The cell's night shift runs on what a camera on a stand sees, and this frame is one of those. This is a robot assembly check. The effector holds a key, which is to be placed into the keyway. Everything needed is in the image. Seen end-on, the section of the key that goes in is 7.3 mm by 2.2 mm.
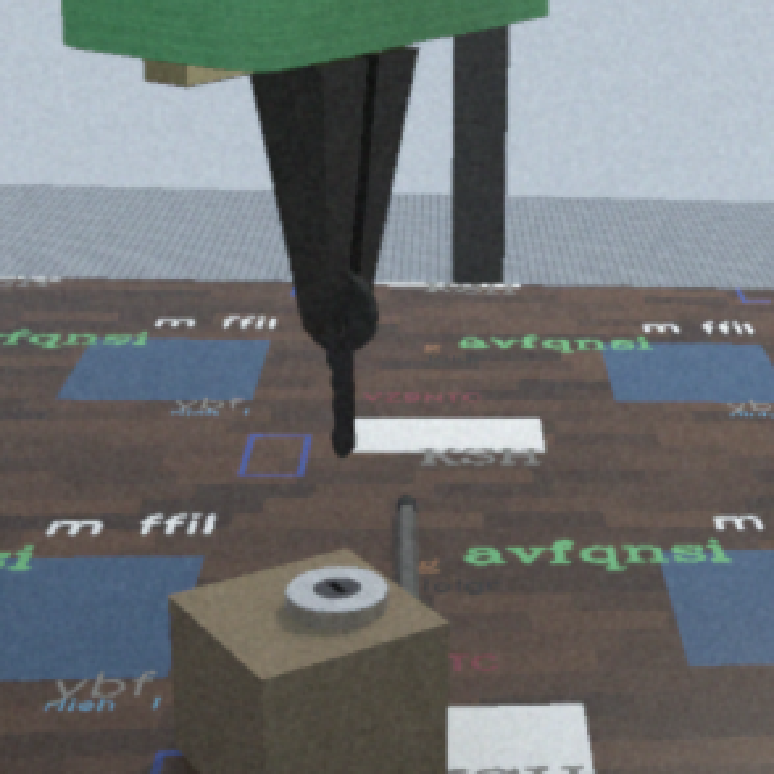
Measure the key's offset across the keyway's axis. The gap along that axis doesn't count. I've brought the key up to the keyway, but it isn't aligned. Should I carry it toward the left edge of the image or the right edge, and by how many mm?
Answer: The left edge, 1.9 mm

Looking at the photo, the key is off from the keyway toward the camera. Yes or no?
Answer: Yes

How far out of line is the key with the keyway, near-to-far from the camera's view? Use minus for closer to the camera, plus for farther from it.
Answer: -4.1 mm
